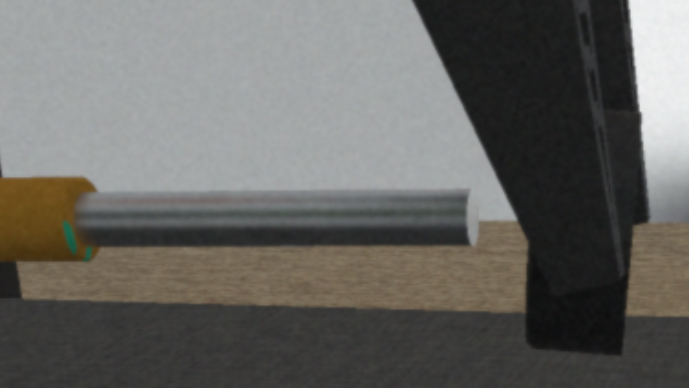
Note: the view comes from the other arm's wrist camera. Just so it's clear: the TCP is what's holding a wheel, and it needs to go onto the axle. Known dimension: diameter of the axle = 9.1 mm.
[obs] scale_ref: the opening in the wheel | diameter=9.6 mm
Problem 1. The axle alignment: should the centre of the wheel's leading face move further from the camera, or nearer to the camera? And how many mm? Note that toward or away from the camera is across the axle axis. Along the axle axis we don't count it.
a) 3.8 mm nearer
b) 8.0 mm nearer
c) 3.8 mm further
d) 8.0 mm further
c
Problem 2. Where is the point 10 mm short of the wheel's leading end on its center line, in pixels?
[600, 233]
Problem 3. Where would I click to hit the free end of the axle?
[473, 217]
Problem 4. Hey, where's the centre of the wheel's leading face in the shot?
[536, 228]
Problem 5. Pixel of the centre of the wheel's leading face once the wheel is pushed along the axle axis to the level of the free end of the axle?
[468, 228]
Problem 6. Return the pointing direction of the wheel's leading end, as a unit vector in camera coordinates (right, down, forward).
[-0.99, -0.08, 0.06]
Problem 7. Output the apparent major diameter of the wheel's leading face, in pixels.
243
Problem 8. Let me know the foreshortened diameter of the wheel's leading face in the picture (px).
15
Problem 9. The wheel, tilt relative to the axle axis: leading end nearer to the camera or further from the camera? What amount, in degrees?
6° nearer
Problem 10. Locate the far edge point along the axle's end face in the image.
[479, 217]
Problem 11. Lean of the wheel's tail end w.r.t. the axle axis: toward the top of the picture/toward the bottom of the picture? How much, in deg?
4° down
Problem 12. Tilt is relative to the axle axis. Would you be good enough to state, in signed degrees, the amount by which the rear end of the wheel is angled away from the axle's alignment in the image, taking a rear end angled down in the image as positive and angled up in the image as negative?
+4°
